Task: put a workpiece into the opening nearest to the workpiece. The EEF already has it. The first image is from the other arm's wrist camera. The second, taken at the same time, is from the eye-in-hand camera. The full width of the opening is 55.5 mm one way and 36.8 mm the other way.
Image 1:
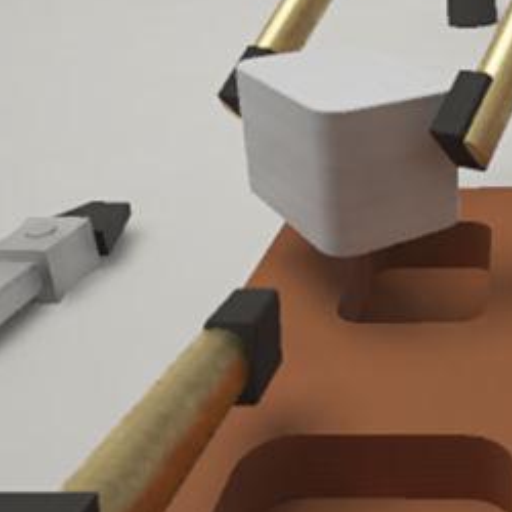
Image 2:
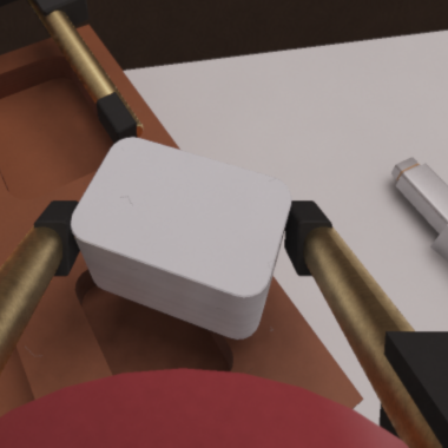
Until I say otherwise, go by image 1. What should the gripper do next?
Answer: Tilt the workpiece's top 2° left, pivoting on its lower end. Turn it 39° clockwise, as seen from its top. Shift the workpiece 17 mm right and 1 mm to the far side. Then guide it straight in.
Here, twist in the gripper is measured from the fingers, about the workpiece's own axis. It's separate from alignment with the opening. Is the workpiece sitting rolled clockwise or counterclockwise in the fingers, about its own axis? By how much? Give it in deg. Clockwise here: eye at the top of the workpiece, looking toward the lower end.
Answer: clockwise, 21°
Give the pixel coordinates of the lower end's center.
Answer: (350, 202)
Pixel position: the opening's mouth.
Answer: (421, 266)
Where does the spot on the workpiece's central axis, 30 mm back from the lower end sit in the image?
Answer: (342, 87)
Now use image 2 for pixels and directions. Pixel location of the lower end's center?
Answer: (186, 260)
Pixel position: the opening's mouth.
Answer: (150, 320)
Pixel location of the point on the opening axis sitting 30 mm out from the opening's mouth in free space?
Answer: (145, 284)
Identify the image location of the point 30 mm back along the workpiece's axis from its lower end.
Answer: (182, 213)
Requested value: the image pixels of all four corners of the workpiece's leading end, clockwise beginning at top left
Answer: (132, 190), (283, 238), (252, 346), (84, 282)
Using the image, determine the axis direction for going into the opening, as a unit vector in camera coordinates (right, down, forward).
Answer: [0.01, 0.65, 0.76]
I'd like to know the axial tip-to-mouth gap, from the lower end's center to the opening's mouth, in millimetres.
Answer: 21 mm
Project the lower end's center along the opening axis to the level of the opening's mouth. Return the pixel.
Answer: (186, 286)
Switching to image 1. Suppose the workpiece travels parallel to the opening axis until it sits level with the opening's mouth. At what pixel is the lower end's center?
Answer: (357, 274)
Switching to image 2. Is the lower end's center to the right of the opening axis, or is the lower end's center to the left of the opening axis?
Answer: right
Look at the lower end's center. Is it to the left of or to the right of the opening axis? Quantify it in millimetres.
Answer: right, 13 mm
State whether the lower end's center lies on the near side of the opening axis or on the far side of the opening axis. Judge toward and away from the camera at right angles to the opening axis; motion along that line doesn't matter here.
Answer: far side
